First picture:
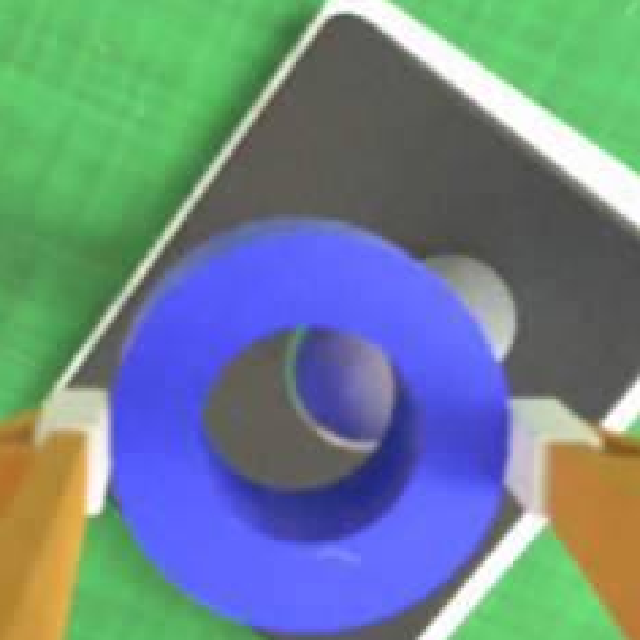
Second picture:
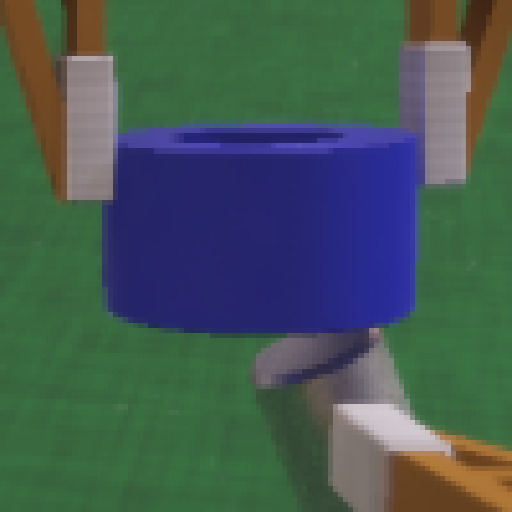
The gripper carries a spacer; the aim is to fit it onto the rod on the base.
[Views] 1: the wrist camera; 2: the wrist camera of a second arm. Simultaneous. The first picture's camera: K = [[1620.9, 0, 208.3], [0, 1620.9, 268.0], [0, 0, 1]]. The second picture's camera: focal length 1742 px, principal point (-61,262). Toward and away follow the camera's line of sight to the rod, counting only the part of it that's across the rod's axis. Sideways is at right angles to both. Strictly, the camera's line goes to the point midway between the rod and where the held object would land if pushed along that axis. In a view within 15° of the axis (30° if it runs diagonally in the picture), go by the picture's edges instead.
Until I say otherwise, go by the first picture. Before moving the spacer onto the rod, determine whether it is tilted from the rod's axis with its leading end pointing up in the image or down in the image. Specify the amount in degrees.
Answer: Up, 12 deg
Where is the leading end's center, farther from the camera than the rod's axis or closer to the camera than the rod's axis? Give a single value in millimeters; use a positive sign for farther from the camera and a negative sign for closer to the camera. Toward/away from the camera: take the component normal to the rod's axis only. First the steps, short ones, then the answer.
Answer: The first picture: leading end at (294,393), rod at (358,374)
The second picture: leading end at (257,305), rod at (310,346)
Let g be the gap along the axis, d the offset away from the first picture's camera, and s the offset downward in the first picture
s ≈ -1.6 mm
In the first picture it looks 6.8 mm out along the axis: 0.31 g + 0.95 d + 0.01 s = 6.8
In the second picture it looks 6.8 mm out along the axis: 0.95 g - 0.23 d - 0.21 s = 6.8
Solving: g = 7.9 mm, d = 4.6 mm
Answer: 4.6
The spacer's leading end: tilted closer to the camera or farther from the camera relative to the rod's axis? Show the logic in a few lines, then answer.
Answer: Leading end at (294,393)
20 mm back along its center line: (309,434)
If it were straight, that would be at (230,430)
The difference has a component of 60.4 px closer to the camera
At about 9.99 px/mm, that's 60.4 / 9.99 = 6.0 mm
Its rear end leans asin(6.0 / 20) = 17° that way, so its leading end points farther from the camera
Answer: Farther
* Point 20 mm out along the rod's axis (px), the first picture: (304,406)
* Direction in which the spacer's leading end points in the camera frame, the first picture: [-0.01, -0.11, 0.99]
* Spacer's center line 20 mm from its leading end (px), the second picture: (257,142)
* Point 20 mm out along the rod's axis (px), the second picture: (254,199)
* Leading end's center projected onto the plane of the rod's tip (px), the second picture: (279,363)
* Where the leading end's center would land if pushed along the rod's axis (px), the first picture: (316,381)
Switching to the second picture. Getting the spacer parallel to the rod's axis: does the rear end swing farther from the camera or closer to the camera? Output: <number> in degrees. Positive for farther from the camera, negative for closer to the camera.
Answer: -5
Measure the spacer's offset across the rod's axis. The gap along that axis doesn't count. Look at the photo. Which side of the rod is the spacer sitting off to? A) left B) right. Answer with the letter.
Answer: A
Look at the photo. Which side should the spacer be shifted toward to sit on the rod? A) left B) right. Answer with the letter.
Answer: B
